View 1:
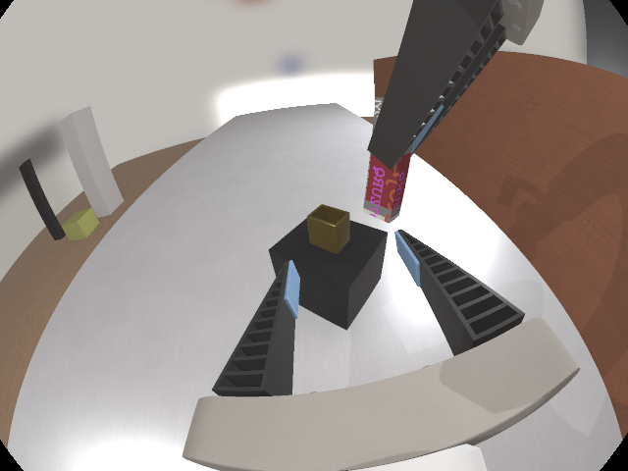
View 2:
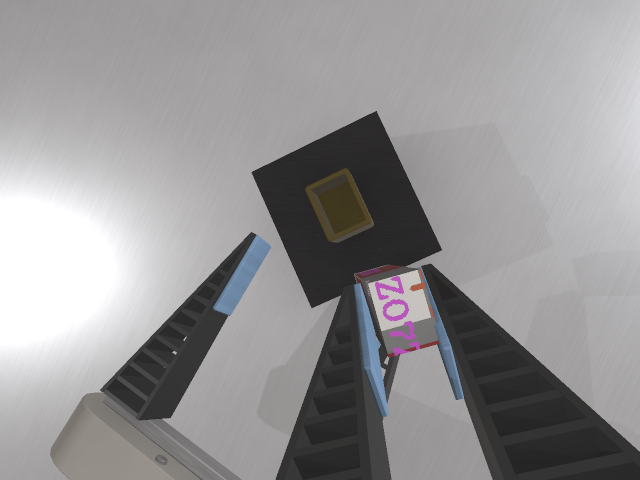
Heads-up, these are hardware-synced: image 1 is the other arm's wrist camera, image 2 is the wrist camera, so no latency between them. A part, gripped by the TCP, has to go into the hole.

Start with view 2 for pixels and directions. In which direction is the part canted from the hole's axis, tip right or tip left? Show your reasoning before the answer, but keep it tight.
Tip at (377,292)
50 mm back along its center line: (395,306)
If it were straight, that would be at (372,307)
The difference has a component of 23.3 px right
At about 3.64 px/mm, that's 23.3 / 3.64 = 6.4 mm
Its rear end leans asin(6.4 / 50) = 7° that way, so its tip points left
So: left
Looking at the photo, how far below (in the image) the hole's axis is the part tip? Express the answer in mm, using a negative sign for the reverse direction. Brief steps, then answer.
Tip at (377,292), hole at (338,204)
Gap along the axis ≈ 12.4 mm
Pushed straight in, it lands at (378,290)
Its miss has a component of 85.9 px down in the image
Scale that way ≈ 2.47 px/mm
Offset = 85.9 / 2.47 = 34.8 mm
So: 34.8
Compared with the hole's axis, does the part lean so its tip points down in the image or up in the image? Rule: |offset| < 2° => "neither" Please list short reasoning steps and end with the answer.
Tip at (377,292)
50 mm back along its center line: (395,306)
If it were straight, that would be at (372,307)
The difference has a component of 1.1 px up in the image
At about 3.62 px/mm, that's 1.1 / 3.62 = 0.3 mm
Its rear end leans asin(0.3 / 50) = 0° that way
So: neither
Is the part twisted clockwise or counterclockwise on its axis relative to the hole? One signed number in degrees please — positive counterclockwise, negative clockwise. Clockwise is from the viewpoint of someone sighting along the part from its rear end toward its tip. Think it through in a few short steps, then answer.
Across its tip, its midline runs from (360,297) to (394,288)
Matched to the hole, that would run from (361,300) to (393,285)
So it's rolled about 9° clockwise
So: -9
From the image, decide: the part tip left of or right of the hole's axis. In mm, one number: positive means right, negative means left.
16.4
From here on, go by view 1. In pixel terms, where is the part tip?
(381,213)
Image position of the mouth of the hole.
(328,214)
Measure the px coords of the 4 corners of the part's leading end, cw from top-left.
(362,211), (373,205), (399,215), (389,223)
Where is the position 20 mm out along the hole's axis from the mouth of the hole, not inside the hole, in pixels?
(326,188)
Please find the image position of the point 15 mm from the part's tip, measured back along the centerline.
(385,191)
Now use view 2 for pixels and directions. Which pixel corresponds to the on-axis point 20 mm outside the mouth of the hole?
(332,199)
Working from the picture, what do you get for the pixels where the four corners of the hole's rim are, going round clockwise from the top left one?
(310,189), (344,173), (366,219), (331,236)
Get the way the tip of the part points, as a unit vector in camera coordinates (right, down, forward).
[0.02, 0.03, 1.00]
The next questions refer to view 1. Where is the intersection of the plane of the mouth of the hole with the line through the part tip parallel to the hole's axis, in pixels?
(379,230)
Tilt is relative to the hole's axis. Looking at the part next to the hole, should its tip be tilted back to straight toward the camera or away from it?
Its tip should be tilted back away from the camera.
